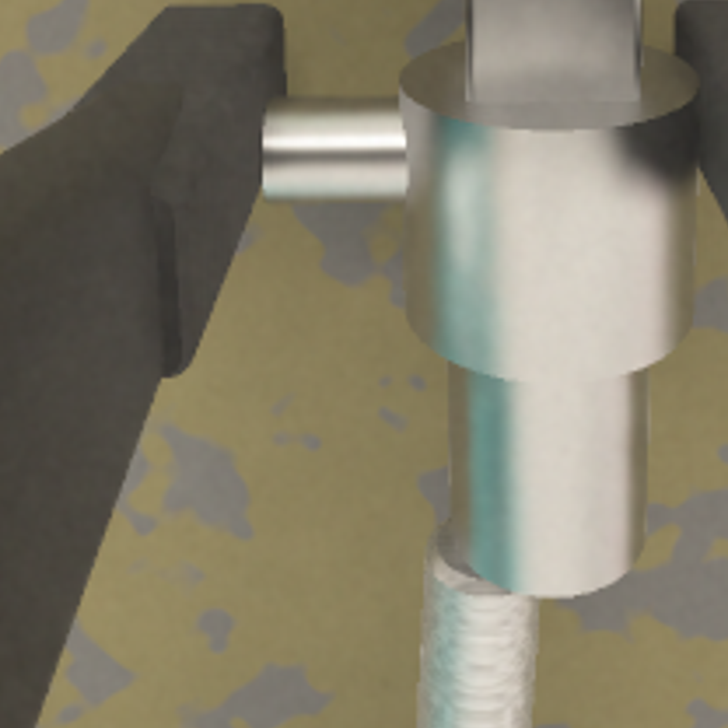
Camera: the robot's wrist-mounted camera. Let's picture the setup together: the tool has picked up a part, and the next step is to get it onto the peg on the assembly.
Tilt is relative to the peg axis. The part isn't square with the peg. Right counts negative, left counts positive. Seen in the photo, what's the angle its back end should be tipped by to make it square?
-3.4°

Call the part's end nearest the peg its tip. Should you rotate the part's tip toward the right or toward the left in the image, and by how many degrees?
Toward the left, 3.4°

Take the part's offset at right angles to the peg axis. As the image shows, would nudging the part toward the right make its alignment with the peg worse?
Yes

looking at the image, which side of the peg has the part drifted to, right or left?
right

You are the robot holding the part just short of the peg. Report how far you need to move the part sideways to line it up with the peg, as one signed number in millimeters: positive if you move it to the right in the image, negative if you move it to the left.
-5 mm

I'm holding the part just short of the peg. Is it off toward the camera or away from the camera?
It's off away from the camera.
